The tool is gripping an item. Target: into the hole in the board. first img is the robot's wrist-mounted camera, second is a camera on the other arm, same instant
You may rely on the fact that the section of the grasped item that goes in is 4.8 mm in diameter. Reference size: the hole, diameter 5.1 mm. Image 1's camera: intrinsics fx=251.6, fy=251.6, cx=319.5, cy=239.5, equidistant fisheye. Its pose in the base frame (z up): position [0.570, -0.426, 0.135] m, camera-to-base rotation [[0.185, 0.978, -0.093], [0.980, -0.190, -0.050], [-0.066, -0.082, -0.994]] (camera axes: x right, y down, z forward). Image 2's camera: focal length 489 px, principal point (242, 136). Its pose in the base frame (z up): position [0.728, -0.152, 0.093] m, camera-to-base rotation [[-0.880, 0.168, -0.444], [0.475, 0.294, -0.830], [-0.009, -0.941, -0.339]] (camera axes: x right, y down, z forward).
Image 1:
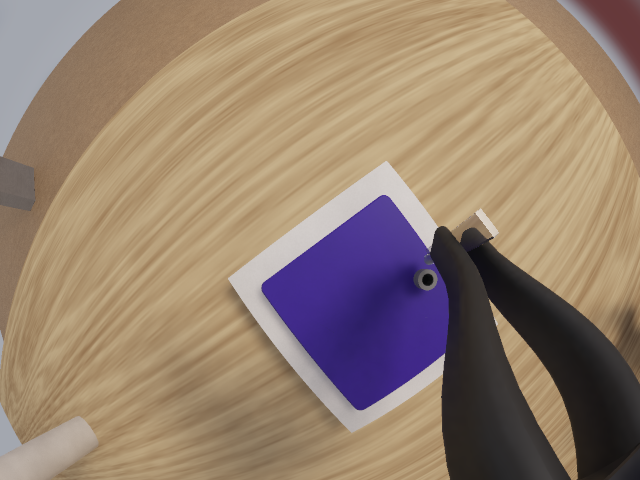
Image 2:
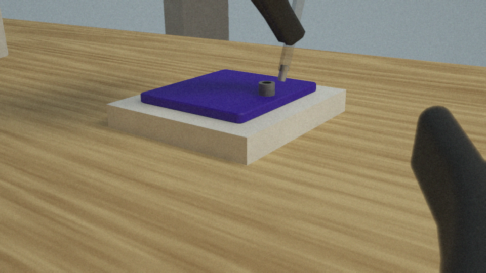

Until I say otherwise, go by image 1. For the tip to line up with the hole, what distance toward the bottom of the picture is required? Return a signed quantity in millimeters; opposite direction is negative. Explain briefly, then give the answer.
Tip at (428, 259), hole at (427, 279)
Gap along the axis ≈ 0.6 mm
Pushed straight in, it lands at (428, 259)
Its miss has a component of 20.1 px toward the top of the picture
Scale that way ≈ 2.26 px/mm
Offset = 20.1 / 2.26 = 8.9 mm
=> 8.9
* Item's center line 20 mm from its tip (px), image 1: (447, 248)
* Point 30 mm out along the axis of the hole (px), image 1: (458, 285)
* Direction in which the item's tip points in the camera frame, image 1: [0.04, 0.28, 0.96]
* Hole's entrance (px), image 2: (266, 82)
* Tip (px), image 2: (281, 80)
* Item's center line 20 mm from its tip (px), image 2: (288, 46)
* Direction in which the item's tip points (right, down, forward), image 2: [-0.19, 0.94, 0.30]
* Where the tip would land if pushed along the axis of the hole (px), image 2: (281, 81)

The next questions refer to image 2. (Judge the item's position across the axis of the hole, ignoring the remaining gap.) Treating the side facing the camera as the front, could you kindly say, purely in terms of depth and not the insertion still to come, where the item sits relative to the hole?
Behind it

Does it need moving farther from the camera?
No.
